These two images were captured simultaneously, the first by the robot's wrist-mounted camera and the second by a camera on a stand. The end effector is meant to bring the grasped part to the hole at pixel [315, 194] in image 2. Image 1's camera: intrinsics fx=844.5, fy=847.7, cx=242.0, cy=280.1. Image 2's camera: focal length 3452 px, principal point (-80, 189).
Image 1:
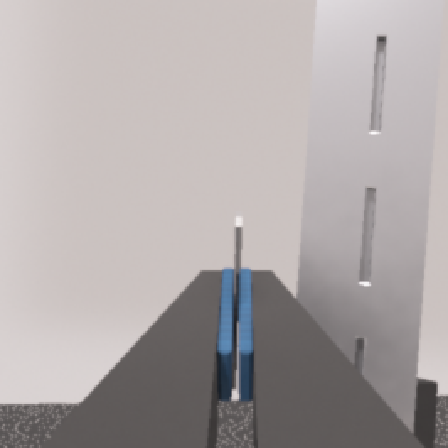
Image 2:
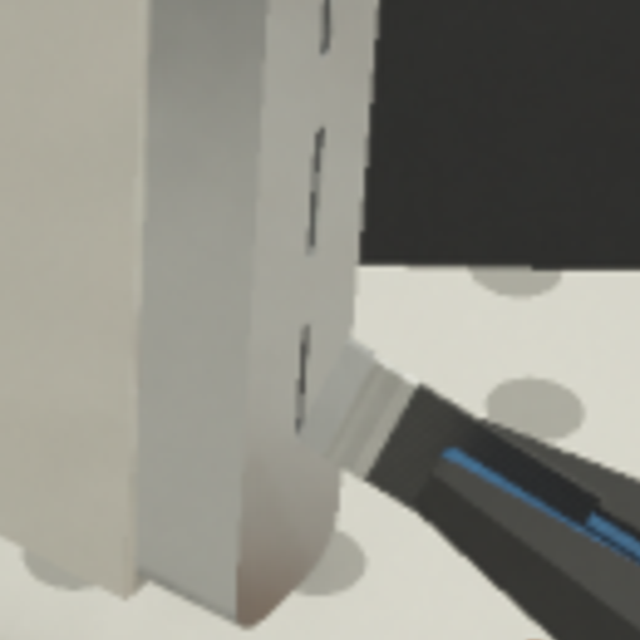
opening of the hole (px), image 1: (367, 235)
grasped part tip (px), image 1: (237, 260)
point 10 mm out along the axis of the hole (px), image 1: (368, 233)
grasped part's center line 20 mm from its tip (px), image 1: (236, 296)
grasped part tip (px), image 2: (321, 388)
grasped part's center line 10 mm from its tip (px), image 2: (391, 431)
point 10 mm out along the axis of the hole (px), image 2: (382, 222)
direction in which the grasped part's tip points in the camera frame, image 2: [-0.83, -0.52, 0.20]
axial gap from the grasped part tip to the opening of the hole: 0.018 m
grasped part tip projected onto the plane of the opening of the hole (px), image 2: (203, 333)
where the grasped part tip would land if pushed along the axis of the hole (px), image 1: (248, 260)
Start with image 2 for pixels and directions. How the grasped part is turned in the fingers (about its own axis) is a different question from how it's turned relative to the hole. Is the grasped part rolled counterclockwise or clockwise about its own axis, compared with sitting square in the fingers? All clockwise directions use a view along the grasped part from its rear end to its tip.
clockwise
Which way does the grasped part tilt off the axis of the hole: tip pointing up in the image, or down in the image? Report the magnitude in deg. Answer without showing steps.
8° up
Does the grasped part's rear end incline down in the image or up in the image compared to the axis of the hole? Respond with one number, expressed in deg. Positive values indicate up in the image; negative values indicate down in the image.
-8
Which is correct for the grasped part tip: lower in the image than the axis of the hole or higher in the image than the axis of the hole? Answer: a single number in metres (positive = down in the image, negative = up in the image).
0.022
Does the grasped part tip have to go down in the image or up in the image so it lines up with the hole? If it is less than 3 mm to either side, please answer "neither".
up
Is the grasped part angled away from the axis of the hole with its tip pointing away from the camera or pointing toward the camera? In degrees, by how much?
19° toward
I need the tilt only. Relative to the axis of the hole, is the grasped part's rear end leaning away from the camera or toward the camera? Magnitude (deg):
19° away
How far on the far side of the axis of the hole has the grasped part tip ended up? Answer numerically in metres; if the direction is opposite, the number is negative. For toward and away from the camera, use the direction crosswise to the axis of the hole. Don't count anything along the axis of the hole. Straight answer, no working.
-0.014
